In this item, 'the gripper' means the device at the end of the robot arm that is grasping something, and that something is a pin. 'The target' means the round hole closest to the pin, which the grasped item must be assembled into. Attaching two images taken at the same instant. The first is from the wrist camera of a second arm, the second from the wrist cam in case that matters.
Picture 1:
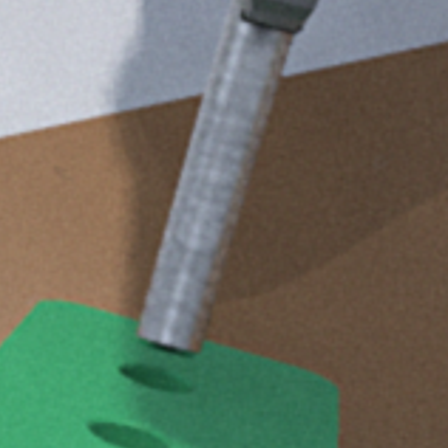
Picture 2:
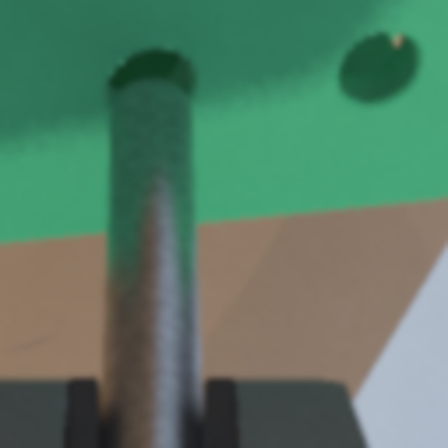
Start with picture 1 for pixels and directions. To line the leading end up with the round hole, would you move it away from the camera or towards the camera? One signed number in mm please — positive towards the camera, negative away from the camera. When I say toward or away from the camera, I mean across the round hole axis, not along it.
1

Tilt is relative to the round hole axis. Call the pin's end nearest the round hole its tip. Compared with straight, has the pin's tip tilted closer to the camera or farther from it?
Closer to the camera.

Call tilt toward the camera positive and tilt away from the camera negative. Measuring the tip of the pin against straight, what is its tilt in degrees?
+13.9°
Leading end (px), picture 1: (165,351)
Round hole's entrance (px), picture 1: (156,377)
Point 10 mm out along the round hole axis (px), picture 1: (185,281)
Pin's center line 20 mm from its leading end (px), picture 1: (223,151)
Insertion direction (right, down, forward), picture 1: [-0.23, 0.91, 0.34]
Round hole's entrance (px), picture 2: (151,88)
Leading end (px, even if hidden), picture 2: (151,106)
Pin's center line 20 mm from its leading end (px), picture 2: (151,284)
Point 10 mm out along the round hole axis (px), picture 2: (183,166)
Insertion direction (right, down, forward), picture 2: [-0.24, -0.67, 0.70]
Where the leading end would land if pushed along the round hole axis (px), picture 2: (143,87)
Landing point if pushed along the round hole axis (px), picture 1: (158,376)
